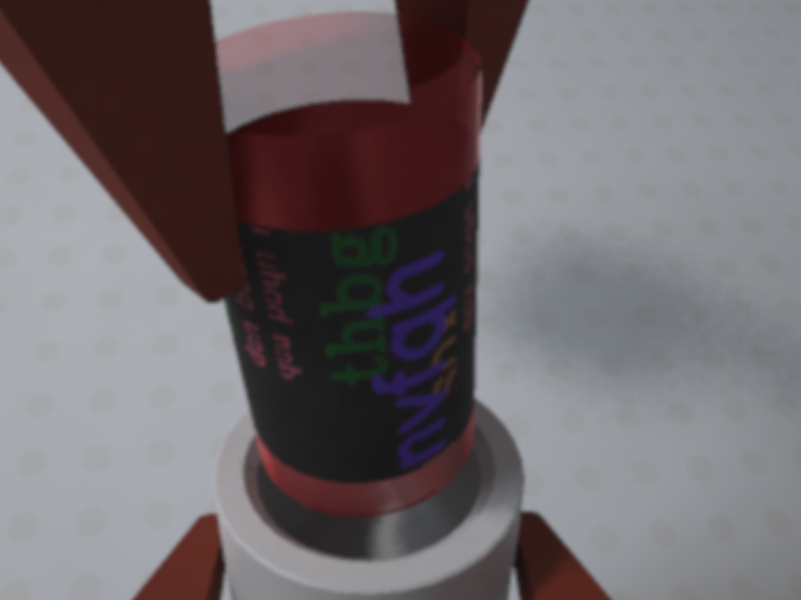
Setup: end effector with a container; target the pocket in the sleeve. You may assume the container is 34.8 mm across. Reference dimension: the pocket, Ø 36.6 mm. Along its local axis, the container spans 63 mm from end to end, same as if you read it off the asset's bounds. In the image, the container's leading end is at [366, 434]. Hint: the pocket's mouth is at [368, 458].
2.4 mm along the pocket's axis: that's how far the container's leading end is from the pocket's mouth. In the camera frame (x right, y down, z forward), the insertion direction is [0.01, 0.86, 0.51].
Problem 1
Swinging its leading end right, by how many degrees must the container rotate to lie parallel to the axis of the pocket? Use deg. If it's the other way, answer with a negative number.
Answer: -3.7
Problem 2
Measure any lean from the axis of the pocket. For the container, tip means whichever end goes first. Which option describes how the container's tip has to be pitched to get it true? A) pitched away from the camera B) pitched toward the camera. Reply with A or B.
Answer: B
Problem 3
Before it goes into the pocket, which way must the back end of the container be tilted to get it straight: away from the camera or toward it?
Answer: The back end must be tilted 5.7° away from the camera.
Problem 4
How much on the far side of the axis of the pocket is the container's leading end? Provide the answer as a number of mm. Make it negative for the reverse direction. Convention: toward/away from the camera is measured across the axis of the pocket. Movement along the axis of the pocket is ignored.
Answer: 3.1
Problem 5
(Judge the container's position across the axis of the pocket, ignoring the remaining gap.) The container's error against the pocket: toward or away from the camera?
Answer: Away
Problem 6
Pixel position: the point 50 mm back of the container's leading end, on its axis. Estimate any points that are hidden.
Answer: [337, 159]
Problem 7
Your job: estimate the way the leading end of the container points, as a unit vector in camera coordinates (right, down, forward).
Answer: [0.07, 0.80, 0.60]
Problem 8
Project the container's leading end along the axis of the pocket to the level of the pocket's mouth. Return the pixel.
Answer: [366, 445]
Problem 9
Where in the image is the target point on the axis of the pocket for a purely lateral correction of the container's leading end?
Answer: [368, 447]
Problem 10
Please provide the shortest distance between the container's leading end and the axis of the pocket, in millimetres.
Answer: 3.1 mm
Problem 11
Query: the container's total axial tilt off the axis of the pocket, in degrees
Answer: 6.8°
